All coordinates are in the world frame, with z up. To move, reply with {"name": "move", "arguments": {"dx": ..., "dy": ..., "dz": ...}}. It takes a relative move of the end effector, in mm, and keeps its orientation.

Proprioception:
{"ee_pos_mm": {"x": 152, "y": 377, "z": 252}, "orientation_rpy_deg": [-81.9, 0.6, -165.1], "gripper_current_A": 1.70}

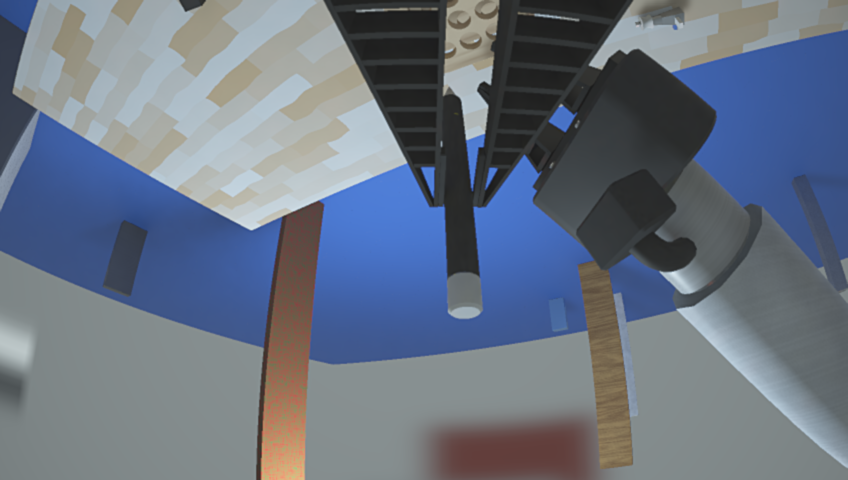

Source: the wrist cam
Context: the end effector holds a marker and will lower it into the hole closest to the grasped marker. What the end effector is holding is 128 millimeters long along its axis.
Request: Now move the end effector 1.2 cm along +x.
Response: {"name": "move", "arguments": {"dx": 12, "dy": 0, "dz": 0}}

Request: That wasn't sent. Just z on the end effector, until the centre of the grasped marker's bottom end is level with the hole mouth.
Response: {"name": "move", "arguments": {"dx": 0, "dy": 0, "dz": -40}}
